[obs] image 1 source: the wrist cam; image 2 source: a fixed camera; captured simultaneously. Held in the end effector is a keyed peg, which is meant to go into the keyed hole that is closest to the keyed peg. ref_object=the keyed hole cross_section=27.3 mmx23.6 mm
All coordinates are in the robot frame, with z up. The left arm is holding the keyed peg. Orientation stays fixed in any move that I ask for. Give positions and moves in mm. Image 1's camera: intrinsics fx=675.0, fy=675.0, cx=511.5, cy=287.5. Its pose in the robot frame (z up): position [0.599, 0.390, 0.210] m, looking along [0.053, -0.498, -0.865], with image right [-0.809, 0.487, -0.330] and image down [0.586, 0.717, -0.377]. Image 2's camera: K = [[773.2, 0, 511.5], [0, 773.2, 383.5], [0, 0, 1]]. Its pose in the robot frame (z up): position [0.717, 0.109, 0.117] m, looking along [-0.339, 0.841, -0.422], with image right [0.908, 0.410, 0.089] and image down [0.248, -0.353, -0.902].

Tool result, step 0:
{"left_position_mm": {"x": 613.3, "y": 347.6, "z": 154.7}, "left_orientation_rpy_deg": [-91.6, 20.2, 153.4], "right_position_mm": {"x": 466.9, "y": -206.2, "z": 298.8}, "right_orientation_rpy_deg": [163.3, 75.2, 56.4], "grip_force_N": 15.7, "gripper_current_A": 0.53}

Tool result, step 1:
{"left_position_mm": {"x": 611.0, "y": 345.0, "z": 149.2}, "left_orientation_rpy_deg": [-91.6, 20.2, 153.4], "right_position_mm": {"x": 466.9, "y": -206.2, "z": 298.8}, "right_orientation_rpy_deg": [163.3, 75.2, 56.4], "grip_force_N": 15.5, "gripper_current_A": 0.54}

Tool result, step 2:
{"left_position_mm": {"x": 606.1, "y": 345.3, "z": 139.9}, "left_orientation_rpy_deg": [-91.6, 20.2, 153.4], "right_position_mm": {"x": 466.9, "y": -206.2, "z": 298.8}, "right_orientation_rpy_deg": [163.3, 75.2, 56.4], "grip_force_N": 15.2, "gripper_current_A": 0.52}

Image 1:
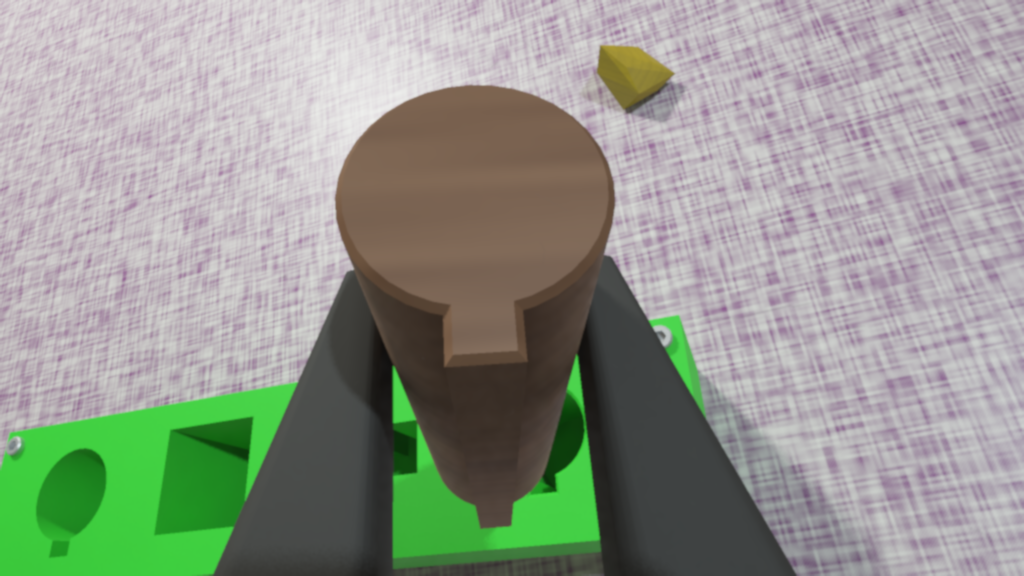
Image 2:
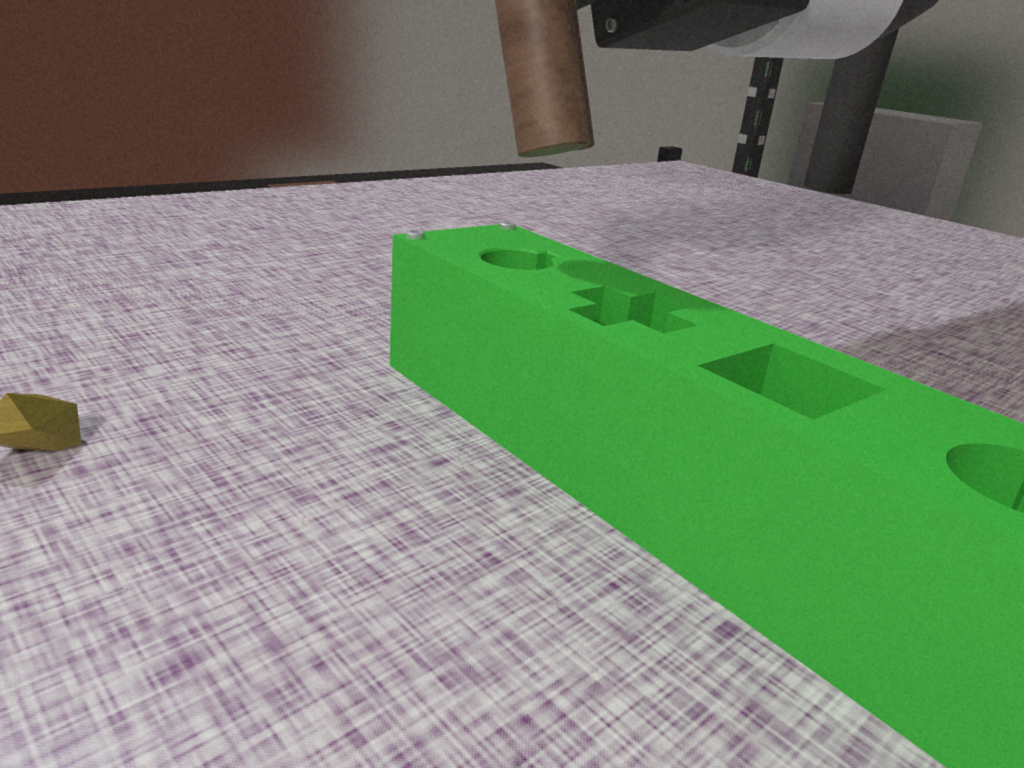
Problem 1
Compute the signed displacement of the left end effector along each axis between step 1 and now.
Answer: {"x": -4.9, "y": 0.3, "z": -9.3}
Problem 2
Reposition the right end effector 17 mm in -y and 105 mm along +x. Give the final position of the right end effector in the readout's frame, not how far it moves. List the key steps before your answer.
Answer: Now at {"x": 466.9, "y": -206.2, "z": 298.8}
Move by {"x": 105.0, "y": -17.0, "z": 0.0}
x: 466.9 + 105.0 = 571.9
y: -206.2 - 17.0 = -223.2
z: 298.8 + 0.0 = 298.8
So: {"x": 571.9, "y": -223.2, "z": 298.8}
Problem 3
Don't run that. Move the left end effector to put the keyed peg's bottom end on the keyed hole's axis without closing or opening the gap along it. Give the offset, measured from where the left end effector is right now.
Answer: {"x": -5.1, "y": -9.2, "z": 0.0}
